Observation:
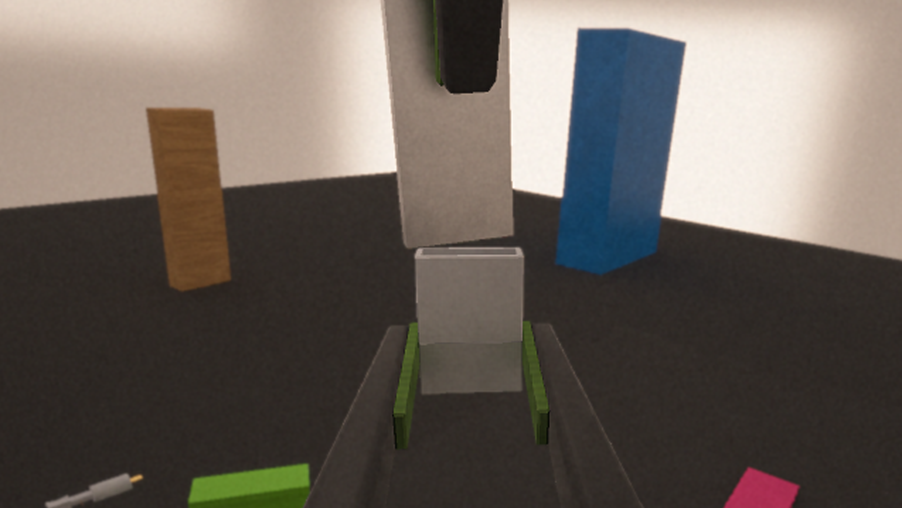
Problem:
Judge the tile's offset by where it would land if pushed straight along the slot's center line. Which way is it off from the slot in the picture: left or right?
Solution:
Left
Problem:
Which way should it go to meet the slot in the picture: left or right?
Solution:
Right
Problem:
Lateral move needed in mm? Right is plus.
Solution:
2 mm
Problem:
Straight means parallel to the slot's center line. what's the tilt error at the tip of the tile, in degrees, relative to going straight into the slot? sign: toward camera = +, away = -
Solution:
-4°
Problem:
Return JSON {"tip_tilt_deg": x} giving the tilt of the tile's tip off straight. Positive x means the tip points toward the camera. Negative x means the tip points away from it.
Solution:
{"tip_tilt_deg": -4}
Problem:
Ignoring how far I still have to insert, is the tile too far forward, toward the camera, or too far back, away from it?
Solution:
It's too far forward.
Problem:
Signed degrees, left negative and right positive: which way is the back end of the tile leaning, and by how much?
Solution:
-2°
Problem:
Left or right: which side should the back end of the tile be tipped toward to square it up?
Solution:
Right
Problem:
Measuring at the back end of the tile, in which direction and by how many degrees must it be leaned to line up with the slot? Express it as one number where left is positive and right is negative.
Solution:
-2°
